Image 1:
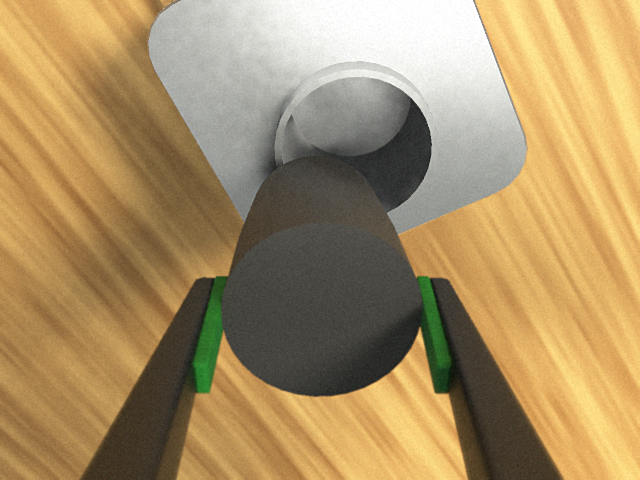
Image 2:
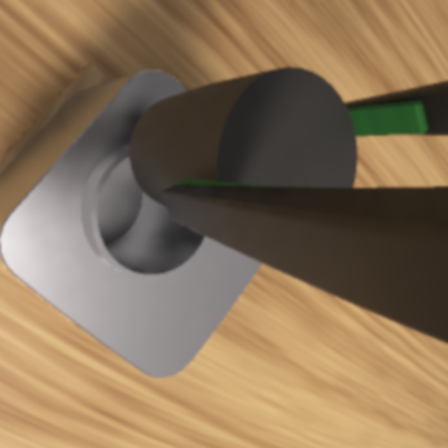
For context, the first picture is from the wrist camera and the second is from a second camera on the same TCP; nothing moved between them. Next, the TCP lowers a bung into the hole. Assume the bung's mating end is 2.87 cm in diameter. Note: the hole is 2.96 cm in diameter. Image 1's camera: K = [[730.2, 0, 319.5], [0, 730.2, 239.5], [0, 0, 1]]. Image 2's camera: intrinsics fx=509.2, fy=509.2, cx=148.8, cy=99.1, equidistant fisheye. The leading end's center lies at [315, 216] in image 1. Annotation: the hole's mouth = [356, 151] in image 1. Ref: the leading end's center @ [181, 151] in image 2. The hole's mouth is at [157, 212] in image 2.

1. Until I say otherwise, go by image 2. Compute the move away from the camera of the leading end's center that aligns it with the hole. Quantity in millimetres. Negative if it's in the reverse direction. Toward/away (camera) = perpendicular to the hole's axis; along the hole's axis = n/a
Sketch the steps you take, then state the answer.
Image 2: leading end at [181, 151], hole at [157, 212]
Image 1: leading end at [315, 216], hole at [356, 151]
Let g be the gap along the axis, d the offset away from image 2's camera, and s the offset downward in image 2
s ≈ -14.2 mm
In image 2 it looks 1.9 mm out along the axis: 0.48 g + 0.87 d + 0.11 s = 1.9
In image 1 it looks 11.6 mm out along the axis: 0.34 g - 0.57 d - 0.75 s = 11.6
Solving: g = 4.9 mm, d = 1.3 mm
Answer: -1.3

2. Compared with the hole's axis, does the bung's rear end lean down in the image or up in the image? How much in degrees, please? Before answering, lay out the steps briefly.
Leading end at [181, 151]
30 mm back along its center line: [265, 159]
If it were straight, that would be at [268, 152]
The difference has a component of 7.1 px down in the image
At about 5.77 px/mm, that's 7.1 / 5.77 = 1.2 mm
Its rear end leans asin(1.2 / 30) = 2° that way, so its leading end points up in the image
Answer: Down, 2°

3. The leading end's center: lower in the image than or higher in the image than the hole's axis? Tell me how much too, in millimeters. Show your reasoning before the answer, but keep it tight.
Leading end at [181, 151], hole at [157, 212]
Gap along the axis ≈ 4.9 mm
Pushed straight in, it lands at [170, 151]
Its miss has a component of 61.8 px up in the image
Scale that way ≈ 4.34 px/mm
Offset = 61.8 / 4.34 = 14.2 mm
Answer: Higher, 14.2 mm

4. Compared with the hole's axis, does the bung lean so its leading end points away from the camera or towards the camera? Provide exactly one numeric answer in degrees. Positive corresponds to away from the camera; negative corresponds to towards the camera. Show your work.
If it were straight, the bung would be seen about 31° from end-on
It's seen about 29° from end-on
Its rear end leans 31 - 29 = 2° towards the camera, so its leading end points away from the camera
Answer: 2
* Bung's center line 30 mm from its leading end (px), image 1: [320, 289]
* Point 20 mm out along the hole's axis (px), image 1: [361, 190]
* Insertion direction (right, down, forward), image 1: [0.00, -0.45, 0.89]
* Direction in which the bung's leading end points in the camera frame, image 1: [-0.03, -0.42, 0.91]
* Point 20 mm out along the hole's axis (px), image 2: [205, 223]
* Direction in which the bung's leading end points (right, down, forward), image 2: [-0.43, 0.04, 0.90]
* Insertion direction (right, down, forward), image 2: [-0.45, 0.08, 0.89]
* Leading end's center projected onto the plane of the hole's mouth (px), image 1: [315, 206]
